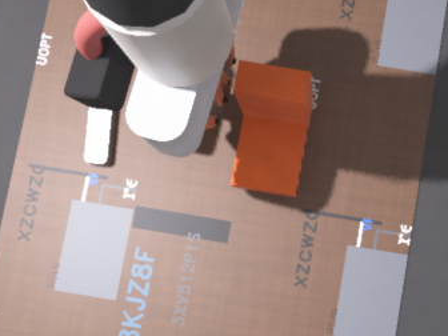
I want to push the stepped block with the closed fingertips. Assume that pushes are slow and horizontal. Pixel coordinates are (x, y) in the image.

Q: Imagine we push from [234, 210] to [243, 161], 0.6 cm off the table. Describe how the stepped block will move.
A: It slides, and turns clockwise by about 10° (seen from above).
